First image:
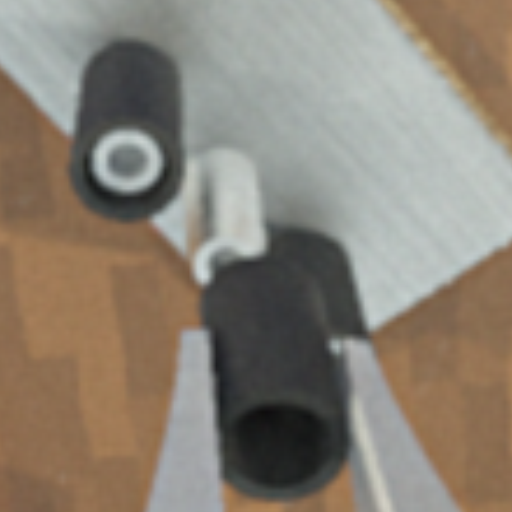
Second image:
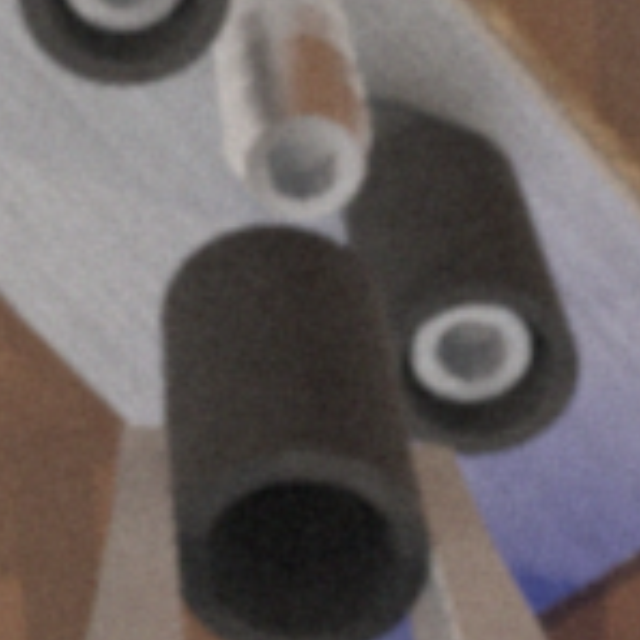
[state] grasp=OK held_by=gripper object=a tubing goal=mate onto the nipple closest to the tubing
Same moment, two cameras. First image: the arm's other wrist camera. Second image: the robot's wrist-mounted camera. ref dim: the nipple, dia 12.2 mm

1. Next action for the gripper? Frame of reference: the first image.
Shift the tubing 4.1 mm left and 3.4 mm to the far side. Then guide it straight on.
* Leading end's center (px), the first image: (259, 305)
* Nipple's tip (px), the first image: (226, 264)
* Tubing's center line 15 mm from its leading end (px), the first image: (268, 371)
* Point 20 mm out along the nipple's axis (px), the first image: (233, 343)
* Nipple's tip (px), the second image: (302, 168)
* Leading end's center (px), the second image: (270, 317)
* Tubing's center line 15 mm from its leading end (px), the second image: (284, 430)
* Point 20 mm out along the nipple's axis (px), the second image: (325, 297)
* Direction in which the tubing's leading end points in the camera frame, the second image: [0.08, -0.41, 0.91]
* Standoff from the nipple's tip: 16.6 mm
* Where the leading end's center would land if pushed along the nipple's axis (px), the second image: (255, 209)
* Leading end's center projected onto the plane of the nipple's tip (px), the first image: (252, 242)

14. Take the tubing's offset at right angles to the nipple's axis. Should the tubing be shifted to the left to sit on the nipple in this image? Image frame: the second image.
No

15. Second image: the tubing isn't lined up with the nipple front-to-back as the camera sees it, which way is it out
back, away from the camera

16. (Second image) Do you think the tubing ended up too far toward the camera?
No
